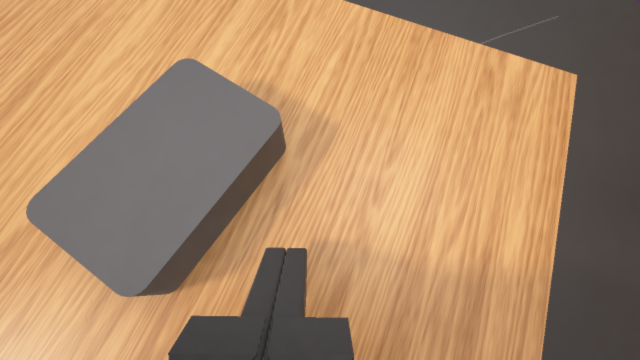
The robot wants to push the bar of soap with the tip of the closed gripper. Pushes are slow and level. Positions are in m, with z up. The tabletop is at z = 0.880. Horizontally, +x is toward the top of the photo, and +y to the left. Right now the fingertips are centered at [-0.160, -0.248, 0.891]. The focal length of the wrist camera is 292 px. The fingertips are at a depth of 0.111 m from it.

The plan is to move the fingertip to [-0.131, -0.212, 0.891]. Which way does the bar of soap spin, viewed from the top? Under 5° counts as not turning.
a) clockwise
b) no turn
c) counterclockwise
b

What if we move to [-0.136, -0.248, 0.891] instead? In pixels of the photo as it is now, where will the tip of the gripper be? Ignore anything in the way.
[288, 209]

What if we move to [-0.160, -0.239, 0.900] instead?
[258, 269]
